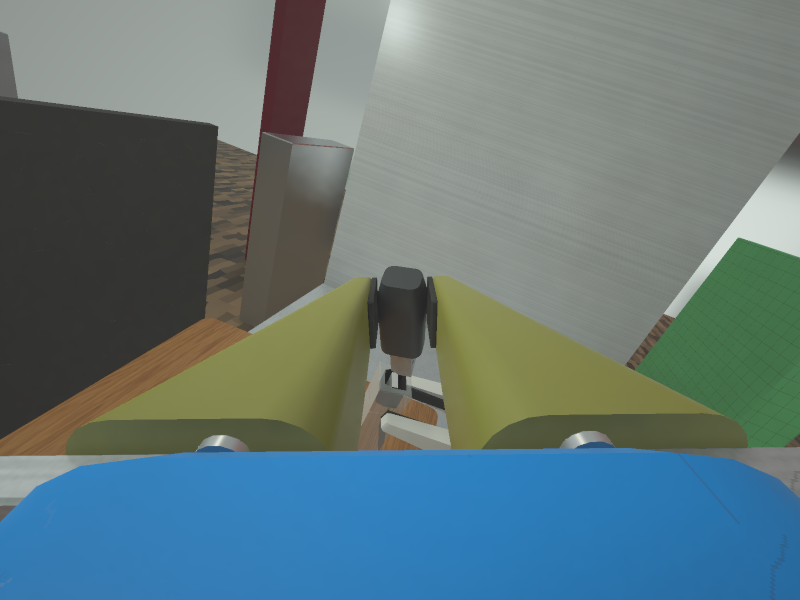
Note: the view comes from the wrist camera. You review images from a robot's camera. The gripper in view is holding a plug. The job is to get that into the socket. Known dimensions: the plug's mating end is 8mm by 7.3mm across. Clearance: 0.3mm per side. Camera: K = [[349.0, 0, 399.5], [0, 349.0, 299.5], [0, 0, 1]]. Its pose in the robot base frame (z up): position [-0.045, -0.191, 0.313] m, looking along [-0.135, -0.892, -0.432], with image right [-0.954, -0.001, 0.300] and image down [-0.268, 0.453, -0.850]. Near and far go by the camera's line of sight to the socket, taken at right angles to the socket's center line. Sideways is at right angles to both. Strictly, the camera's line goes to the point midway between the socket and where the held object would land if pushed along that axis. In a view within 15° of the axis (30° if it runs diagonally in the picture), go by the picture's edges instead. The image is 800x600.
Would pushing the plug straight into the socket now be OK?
No. Swing the plug's back end 16° to the right and 11° away from the viewer, pivoting on its leading end. Turn it 14° anticlockwise, as seen from its back end. Then guide it straight in.
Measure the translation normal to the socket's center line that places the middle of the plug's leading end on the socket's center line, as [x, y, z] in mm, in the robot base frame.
[0.2, -0.2, 0.0]
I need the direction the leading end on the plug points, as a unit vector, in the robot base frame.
[-0.30, -0.31, -0.90]
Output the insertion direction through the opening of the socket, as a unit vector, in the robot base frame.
[0.03, -0.23, -0.97]
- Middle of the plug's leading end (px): [403, 365]
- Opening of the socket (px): [395, 378]
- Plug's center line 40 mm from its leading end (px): [402, 278]
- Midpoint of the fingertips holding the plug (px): [402, 297]
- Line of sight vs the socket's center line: 40°
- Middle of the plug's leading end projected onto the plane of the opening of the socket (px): [396, 379]
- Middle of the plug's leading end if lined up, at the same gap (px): [402, 365]
